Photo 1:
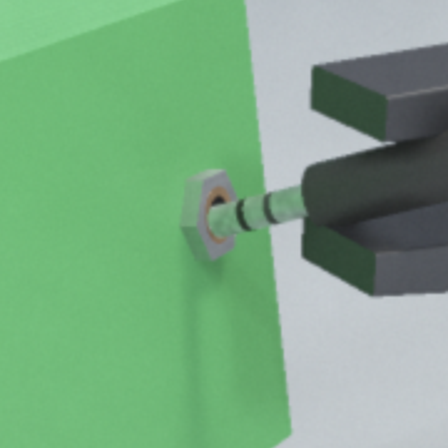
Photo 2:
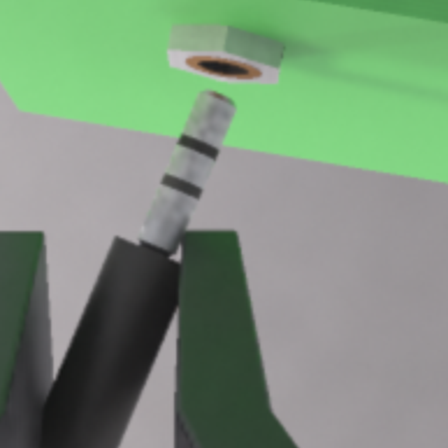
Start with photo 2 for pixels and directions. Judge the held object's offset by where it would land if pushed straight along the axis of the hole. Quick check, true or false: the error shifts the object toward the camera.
False

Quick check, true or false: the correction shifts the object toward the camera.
True

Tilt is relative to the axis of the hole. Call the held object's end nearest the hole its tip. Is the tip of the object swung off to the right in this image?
Yes.

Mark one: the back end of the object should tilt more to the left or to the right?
right

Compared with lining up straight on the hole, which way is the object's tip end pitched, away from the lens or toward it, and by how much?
Toward the lens, 5°

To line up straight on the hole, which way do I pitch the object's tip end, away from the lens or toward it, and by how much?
Away from the lens, 5°

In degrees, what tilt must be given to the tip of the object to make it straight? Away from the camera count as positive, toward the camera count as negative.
+5°
